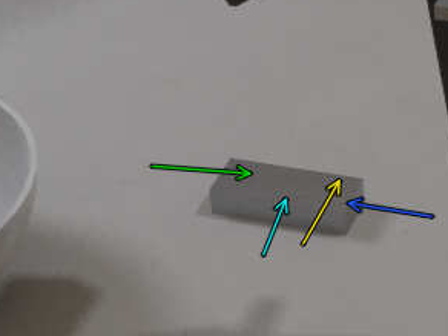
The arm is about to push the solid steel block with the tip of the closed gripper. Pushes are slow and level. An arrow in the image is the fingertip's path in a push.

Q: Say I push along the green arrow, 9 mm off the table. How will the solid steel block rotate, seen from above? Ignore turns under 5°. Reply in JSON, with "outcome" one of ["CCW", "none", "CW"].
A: {"outcome": "CW"}
